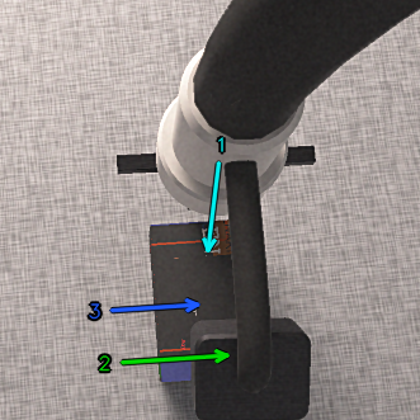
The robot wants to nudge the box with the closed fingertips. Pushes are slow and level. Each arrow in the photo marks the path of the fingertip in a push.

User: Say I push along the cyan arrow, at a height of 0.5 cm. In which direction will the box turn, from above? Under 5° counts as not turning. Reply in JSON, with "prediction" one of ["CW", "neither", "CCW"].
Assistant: {"prediction": "neither"}
